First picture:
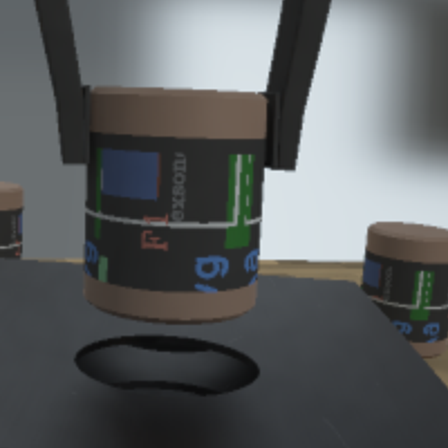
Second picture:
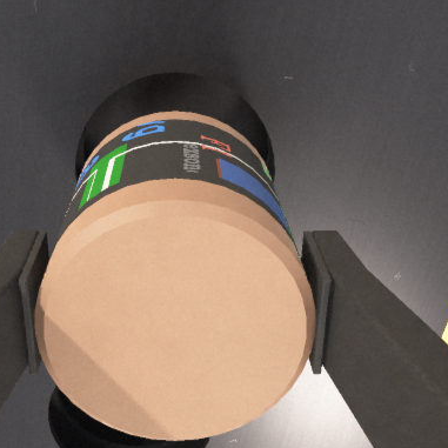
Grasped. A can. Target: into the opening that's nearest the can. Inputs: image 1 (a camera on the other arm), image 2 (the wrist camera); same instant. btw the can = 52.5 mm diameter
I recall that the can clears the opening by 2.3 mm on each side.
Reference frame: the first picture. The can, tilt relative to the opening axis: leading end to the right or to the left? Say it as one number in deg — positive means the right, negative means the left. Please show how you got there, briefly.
Leading end at x=169, y=302
50 mm back along its center line: x=176, y=136
If it were straight, that would be at x=178, y=136
The difference has a component of 2.3 px to the left
At about 3.4 px/mm, that's 2.3 / 3.4 = 0.7 mm
Its back end leans asin(0.7 / 50) = 1° that way, so its leading end points to the right
Answer: 1
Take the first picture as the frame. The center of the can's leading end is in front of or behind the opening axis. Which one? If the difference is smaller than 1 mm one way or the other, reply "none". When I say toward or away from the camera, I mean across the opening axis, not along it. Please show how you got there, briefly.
The first picture: leading end at x=169, y=302, opening at x=167, y=362
The second picture: leading end at x=175, y=207, opening at x=174, y=174
Let g be the gap along the axis, d the offset away from the first picture's camera, and s the offset to the right in the first picture
s ≈ -0.8 mm
In the first picture it looks 18.3 mm out along the axis: 0.95 g + 0.32 d = 18.3
In the second picture it looks 8.8 mm out along the axis: 0.33 g + 0.94 d - 0.13 s = 8.8
Solving: g = 18.3 mm, d = 2.8 mm
Answer: behind
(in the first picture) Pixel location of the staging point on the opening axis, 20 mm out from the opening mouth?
x=172, y=299
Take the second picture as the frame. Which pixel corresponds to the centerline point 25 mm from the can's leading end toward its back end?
x=175, y=247
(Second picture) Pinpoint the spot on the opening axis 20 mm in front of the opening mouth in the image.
x=173, y=199
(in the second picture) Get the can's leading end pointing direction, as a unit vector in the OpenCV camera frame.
[0.00, -0.46, 0.89]
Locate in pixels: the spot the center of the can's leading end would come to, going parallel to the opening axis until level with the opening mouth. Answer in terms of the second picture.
x=176, y=184
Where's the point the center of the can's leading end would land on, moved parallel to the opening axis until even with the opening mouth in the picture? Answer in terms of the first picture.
x=164, y=359
